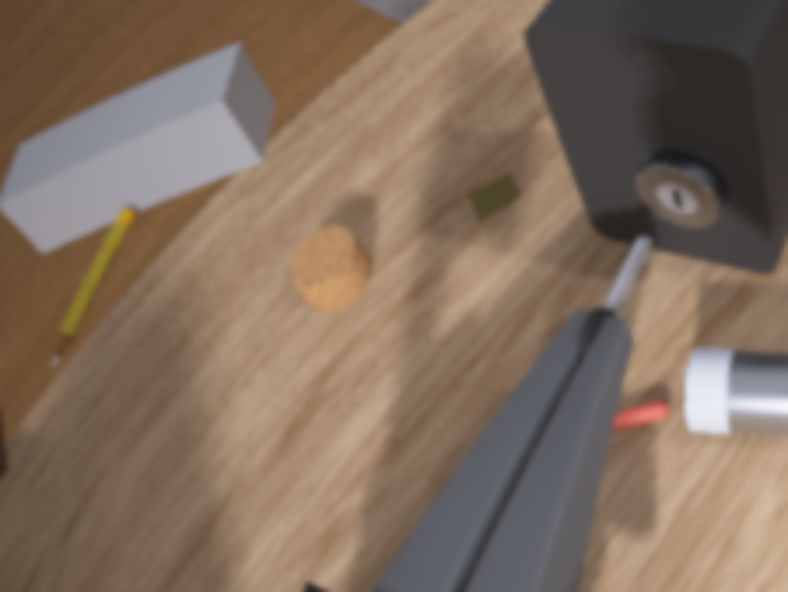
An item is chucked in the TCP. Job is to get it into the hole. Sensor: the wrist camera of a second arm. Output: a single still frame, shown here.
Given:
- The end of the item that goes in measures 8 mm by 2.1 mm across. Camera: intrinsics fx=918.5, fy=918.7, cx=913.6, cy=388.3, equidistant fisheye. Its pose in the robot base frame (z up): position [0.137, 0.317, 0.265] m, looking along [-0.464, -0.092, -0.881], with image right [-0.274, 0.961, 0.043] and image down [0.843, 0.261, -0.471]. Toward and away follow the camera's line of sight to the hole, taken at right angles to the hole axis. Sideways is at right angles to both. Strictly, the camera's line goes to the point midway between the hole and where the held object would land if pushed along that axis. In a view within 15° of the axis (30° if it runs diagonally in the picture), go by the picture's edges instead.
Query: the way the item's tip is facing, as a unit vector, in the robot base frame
[-1.00, -0.03, 0.00]
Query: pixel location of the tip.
(647, 239)
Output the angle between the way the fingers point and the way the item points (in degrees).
0.7
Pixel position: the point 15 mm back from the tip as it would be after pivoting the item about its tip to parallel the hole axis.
(627, 279)
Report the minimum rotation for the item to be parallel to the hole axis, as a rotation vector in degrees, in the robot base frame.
[0, 0, -1]
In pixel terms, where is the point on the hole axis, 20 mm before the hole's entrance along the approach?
(651, 247)
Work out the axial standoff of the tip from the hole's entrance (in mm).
19.6
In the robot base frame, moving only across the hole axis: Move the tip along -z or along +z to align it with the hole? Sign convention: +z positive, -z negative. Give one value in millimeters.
-3.2
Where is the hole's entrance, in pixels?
(677, 198)
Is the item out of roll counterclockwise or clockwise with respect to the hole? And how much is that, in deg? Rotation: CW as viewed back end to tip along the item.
Can't tell exactly from this view: probably between 20.0° clockwise and 39.0° counterclockwise. A closer look or another angle would help.
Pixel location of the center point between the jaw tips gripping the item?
(606, 321)
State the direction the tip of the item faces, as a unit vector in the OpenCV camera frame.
[0.24, -0.85, 0.47]
